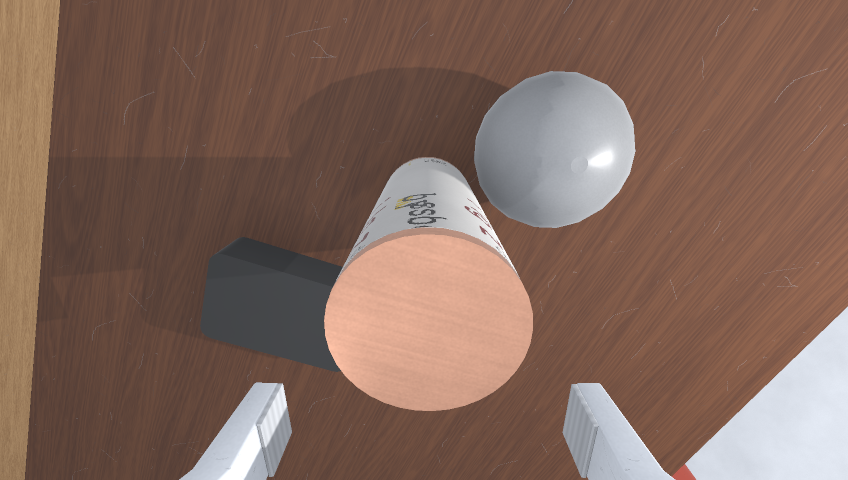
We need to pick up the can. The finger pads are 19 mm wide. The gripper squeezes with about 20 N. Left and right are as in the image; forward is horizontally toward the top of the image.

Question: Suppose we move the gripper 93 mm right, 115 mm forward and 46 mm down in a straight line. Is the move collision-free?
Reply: No.
